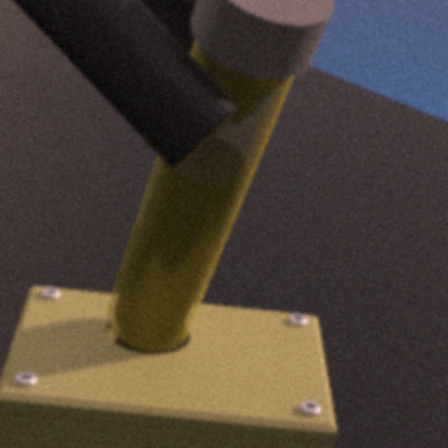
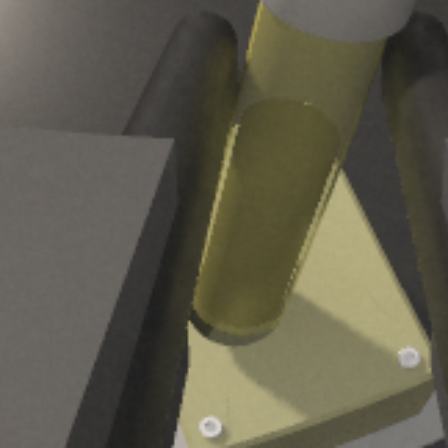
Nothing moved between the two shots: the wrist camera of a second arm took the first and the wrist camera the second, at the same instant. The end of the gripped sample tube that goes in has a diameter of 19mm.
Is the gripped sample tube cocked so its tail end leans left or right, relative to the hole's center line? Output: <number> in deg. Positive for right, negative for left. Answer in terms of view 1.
10
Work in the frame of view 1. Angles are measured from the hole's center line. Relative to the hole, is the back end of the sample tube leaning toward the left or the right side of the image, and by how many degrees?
Toward the right side, 10 degrees
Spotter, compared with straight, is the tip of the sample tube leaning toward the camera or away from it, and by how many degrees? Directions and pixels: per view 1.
Away from the camera, 18°
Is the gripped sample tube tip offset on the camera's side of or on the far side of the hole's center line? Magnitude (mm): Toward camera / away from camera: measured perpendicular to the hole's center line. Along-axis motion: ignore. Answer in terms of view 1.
Camera's side, 0.7 mm
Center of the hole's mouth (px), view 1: [148, 332]
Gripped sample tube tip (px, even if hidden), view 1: [146, 322]
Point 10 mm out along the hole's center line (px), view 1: [152, 294]
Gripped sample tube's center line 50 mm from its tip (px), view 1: [208, 155]
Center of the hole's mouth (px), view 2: [234, 301]
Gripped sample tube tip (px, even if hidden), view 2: [237, 298]
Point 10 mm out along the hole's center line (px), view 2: [230, 286]
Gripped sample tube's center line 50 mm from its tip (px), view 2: [291, 128]
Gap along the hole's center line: 3.1 mm
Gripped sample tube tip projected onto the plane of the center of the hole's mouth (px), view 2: [238, 303]
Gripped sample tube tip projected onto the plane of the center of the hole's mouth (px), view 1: [145, 333]
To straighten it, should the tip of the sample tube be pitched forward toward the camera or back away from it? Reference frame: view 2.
The tip should be pitched back away from the camera.
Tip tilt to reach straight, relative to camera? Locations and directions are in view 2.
12° away from the camera.
